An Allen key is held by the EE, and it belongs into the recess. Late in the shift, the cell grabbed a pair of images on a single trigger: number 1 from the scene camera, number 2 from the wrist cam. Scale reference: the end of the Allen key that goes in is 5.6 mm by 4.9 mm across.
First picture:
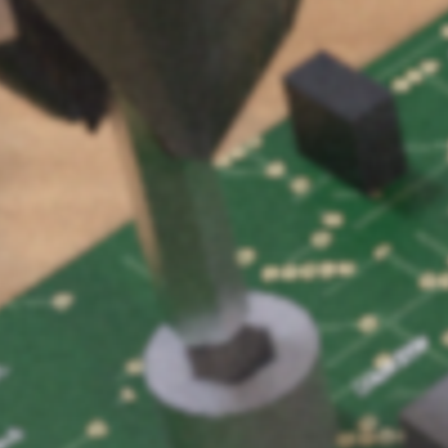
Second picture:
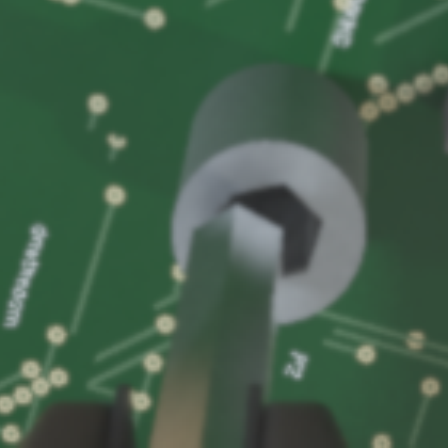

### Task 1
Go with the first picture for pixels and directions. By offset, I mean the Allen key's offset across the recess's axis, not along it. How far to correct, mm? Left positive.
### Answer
-0.9 mm

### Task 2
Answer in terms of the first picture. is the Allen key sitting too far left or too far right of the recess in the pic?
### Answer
too far left

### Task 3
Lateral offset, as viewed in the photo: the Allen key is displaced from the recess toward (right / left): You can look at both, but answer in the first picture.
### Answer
Left

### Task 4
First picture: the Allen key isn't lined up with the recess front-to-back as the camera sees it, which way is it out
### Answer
back, away from the camera

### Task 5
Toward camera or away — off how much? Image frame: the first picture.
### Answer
1.3 mm away from the camera.

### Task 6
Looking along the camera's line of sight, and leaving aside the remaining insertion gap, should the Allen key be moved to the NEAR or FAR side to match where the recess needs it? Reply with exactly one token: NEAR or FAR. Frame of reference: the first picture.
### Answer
NEAR

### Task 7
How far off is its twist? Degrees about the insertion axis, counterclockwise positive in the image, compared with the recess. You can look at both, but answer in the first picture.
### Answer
+17
